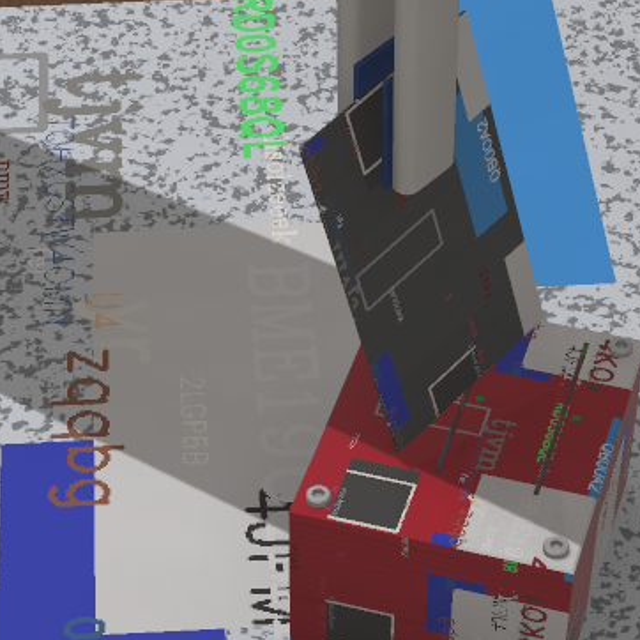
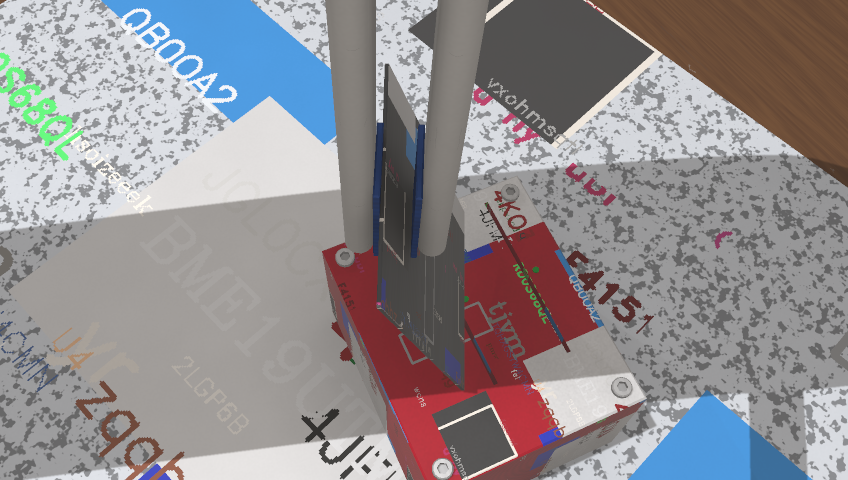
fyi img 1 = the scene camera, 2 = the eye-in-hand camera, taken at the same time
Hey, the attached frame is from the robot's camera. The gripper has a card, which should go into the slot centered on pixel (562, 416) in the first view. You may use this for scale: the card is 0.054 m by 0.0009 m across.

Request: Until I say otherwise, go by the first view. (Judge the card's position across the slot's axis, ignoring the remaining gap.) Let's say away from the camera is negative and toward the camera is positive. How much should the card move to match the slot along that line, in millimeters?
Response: +2.5 mm

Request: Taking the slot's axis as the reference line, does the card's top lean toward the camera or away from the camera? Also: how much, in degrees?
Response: away, 3 degrees

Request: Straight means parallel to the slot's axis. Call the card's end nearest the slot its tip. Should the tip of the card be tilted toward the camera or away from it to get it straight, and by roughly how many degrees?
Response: Away from the camera, 3°

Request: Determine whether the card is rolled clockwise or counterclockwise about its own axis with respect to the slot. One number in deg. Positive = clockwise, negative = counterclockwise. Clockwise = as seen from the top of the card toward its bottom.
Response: 26

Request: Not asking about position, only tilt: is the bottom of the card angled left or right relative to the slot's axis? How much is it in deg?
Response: right, 16 degrees

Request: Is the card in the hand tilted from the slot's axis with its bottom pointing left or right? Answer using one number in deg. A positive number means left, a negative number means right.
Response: -16
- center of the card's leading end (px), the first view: [471, 384]
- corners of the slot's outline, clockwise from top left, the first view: [583, 345], [588, 346], [539, 492], [534, 491]
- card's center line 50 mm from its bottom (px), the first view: [423, 214]
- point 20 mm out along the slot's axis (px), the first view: [569, 354]
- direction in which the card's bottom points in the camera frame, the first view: [0.28, 0.69, 0.67]
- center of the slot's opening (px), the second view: [525, 274]
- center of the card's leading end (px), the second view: [463, 297]
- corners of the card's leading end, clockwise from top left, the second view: [461, 216], [464, 215], [464, 385], [461, 385]
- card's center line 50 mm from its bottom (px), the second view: [423, 239]
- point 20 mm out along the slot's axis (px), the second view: [534, 244]
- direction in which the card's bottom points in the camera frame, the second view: [0.23, 0.34, 0.91]
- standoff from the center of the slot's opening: 5.9 mm
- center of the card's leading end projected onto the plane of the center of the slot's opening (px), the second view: [461, 305]
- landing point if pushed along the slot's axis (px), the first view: [470, 402]

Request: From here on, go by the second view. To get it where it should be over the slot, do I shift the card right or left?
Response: right
